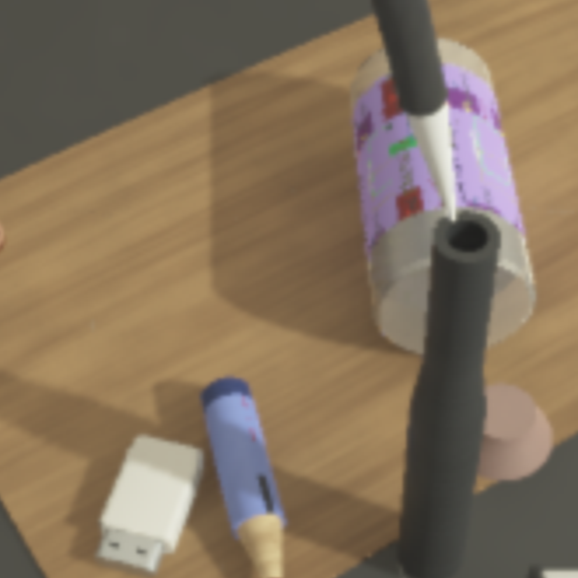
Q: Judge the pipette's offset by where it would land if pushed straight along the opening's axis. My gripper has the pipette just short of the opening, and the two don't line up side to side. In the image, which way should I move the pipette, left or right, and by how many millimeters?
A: Right, 4.1 mm
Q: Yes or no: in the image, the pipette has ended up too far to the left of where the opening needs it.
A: Yes
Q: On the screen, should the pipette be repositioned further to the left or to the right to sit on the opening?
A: It should be repositioned further to the right.
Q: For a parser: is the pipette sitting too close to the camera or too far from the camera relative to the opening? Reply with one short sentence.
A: It is too far from the camera.
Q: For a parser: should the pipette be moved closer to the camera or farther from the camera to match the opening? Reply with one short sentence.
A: It should be moved closer to the camera.
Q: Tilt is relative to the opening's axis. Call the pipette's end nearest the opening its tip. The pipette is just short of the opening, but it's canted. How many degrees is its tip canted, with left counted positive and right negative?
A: -10°
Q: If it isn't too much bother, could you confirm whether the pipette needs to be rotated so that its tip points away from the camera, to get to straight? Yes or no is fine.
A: No
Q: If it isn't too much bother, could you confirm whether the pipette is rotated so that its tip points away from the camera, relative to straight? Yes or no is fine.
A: Yes
